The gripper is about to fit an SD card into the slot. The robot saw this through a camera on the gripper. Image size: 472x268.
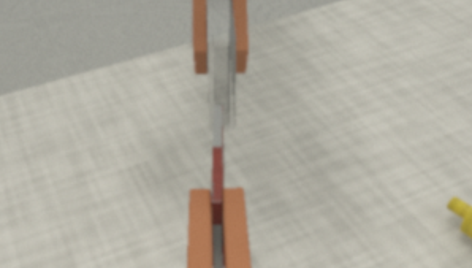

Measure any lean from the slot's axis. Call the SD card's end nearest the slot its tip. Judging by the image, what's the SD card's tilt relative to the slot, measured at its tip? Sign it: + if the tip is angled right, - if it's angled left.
1.9°

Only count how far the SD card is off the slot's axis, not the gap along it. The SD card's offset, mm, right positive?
-1.3 mm

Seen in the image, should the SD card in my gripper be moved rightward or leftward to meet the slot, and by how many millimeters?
Rightward, 1.3 mm

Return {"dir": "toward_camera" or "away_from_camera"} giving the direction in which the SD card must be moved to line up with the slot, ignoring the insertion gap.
{"dir": "away_from_camera"}

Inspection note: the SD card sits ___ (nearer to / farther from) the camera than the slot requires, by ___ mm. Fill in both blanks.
Nearer to, 2.3 mm

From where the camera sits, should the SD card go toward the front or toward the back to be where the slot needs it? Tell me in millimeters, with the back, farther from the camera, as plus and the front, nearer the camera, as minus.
+2.3 mm
